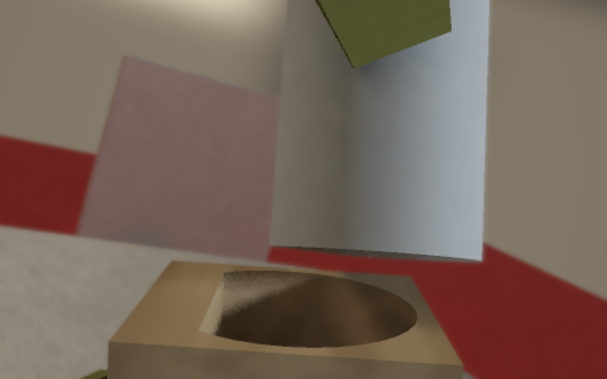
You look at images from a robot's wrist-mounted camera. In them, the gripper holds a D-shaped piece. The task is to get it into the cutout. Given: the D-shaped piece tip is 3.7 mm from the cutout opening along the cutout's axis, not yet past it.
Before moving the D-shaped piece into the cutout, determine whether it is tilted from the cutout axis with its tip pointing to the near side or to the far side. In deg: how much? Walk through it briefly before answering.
If it were straight, the D-shaped piece would be seen about 78° from end-on
It's seen about 92° from end-on
Its back end leans 92 - 78 = 14° to the far side, so its tip points to the near side
Answer: Near side, 14 deg
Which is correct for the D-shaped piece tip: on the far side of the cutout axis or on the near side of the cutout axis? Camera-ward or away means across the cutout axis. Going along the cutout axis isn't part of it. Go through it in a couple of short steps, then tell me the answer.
Tip at (368, 254), cutout at (288, 302)
Gap along the axis ≈ 3.7 mm
Pushed straight in, it lands at (366, 288)
Its miss has a component of 20.7 px to the far side
Scale that way ≈ 2.63 px/mm
Offset = 20.7 / 2.63 = 7.9 mm
Answer: Far side
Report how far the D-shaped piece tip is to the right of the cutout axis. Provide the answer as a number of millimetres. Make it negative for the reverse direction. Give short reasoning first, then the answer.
Tip at (368, 254), cutout at (288, 302)
Gap along the axis ≈ 3.7 mm
Pushed straight in, it lands at (366, 288)
Its miss has a component of 76.0 px right
Scale that way ≈ 9.68 px/mm
Offset = 76.0 / 9.68 = 7.9 mm
Answer: 7.9
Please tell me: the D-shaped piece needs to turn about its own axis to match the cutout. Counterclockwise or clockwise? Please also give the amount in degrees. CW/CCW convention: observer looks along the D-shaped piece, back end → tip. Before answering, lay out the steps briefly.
Across its tip, its midline runs from (293, 250) to (453, 258)
Matched to the cutout, that would run from (282, 248) to (454, 260)
So it's rolled about 29° clockwise
Answer: Counterclockwise, 29 deg
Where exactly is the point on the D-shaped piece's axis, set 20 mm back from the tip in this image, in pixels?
(378, 74)
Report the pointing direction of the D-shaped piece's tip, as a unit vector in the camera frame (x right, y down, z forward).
[-0.07, 0.99, -0.15]
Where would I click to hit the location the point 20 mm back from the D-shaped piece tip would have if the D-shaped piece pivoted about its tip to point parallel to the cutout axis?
(382, 68)
